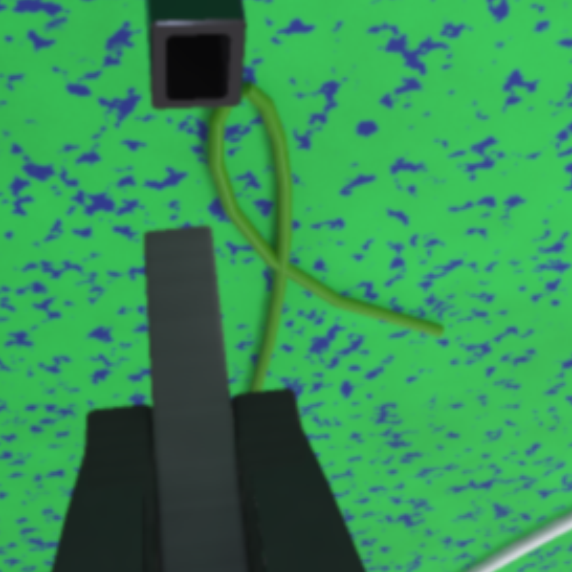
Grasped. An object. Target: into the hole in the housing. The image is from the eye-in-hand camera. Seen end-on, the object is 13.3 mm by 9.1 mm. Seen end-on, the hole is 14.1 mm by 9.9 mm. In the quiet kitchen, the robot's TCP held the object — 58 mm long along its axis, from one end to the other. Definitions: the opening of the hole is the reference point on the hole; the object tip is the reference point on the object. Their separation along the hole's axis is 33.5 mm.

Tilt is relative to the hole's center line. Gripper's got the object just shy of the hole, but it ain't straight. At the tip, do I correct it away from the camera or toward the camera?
Toward
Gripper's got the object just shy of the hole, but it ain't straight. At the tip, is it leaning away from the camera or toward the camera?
Away
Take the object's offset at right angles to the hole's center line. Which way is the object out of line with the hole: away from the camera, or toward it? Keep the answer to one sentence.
It is out of line away from the camera.
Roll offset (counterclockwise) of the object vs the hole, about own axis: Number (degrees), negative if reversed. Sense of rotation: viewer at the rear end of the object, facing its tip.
3
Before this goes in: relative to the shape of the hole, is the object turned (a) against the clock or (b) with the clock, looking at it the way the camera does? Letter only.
a
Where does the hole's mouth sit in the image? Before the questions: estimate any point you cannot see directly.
(197,68)
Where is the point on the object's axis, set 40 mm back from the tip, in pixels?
(203,551)
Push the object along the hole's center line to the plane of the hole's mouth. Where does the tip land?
(166,83)
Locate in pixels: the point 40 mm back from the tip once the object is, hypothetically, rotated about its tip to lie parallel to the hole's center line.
(203,556)
